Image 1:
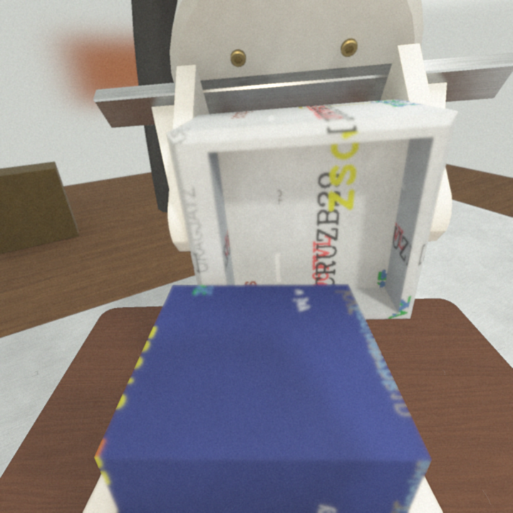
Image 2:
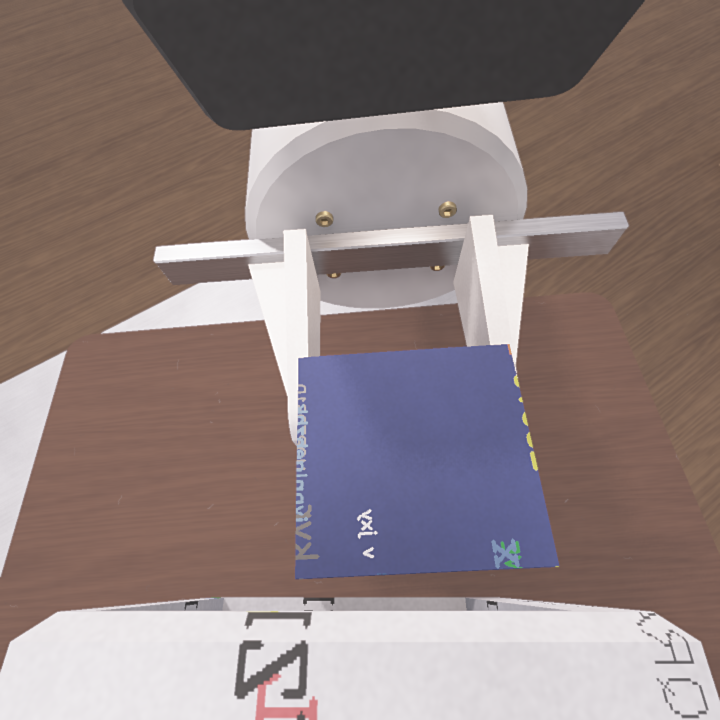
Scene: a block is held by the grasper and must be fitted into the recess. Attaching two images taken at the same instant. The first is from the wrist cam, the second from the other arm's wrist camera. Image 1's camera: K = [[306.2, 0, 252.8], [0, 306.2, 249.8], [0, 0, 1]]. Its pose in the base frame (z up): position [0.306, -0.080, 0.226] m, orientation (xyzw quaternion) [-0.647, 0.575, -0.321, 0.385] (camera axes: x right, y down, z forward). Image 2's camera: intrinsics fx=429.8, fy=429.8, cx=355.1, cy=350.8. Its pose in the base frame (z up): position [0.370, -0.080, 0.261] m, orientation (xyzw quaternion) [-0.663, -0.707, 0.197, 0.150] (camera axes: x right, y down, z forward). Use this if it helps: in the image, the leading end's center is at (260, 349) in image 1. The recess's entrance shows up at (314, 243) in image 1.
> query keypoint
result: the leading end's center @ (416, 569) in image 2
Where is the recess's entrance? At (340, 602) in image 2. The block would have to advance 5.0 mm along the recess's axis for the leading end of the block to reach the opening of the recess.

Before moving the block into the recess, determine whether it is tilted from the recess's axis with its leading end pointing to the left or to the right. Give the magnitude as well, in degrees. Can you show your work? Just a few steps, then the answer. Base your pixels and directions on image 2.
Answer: Leading end at (416, 569)
30 mm back along its center line: (403, 430)
If it were straight, that would be at (408, 431)
The difference has a component of 5.2 px to the left
At about 4.14 px/mm, that's 5.2 / 4.14 = 1.3 mm
Its tail end leans asin(1.3 / 30) = 2° that way, so its leading end points to the right
=> 2° right
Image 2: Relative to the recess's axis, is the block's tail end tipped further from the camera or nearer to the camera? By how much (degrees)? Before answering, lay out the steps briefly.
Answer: If it were straight, the block would be seen about 92° from end-on
It's seen about 88° from end-on
Its tail end leans 92 - 88 = 4° nearer to the camera, so its leading end points further from the camera
=> 4° nearer
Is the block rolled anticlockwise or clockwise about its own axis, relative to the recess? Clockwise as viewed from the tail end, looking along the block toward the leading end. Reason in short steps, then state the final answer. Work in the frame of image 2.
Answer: Across its leading end, its midline runs from (314, 574) to (521, 564)
Matched to the recess, that would run from (313, 574) to (519, 564)
So it's rolled about 3° clockwise
=> Clockwise
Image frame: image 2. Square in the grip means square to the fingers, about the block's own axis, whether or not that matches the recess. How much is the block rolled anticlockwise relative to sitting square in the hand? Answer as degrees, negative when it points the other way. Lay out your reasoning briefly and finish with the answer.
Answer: Across its leading end, its midline runs from (314, 574) to (521, 564)
Square in the fingers, that would run from (314, 574) to (521, 564)
So it's rolled about 0°
=> 0
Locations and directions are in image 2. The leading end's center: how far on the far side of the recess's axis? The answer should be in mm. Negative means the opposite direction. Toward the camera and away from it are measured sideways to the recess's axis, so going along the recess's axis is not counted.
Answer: 31.6
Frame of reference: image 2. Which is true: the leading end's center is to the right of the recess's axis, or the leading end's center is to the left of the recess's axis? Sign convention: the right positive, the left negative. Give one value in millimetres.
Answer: 13.0
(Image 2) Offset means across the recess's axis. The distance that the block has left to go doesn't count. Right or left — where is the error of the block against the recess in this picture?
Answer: Right
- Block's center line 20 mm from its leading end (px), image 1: (260, 416)
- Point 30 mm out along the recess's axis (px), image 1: (337, 334)
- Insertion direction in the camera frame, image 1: [0.06, -0.50, 0.87]
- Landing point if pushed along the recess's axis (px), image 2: (418, 596)
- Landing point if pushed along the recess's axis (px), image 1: (260, 336)
